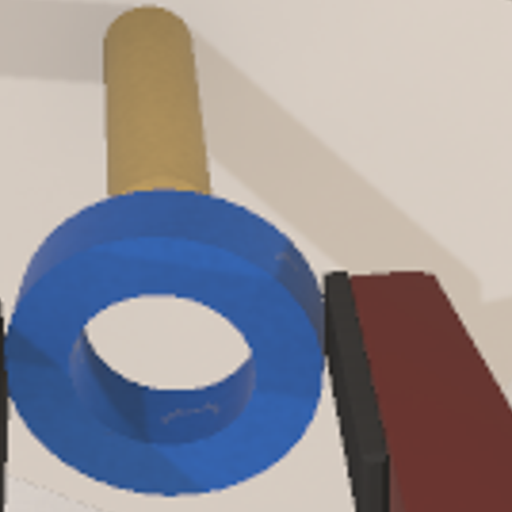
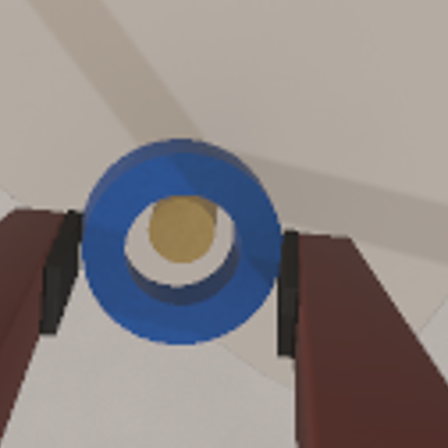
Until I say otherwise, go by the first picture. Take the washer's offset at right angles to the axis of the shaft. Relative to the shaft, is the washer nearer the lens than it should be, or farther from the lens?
Farther
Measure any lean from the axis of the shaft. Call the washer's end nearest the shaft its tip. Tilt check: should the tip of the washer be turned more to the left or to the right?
left
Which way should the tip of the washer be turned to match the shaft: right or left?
Left
